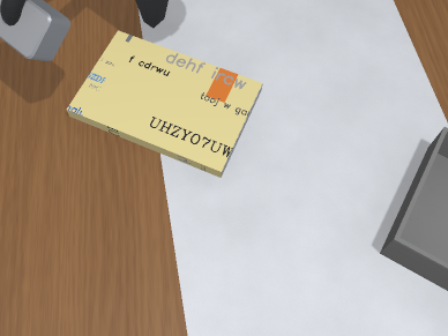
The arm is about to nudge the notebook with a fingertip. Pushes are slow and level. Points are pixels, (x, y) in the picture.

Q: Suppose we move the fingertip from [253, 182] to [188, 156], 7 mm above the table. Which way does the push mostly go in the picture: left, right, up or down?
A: left

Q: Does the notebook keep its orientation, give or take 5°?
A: No
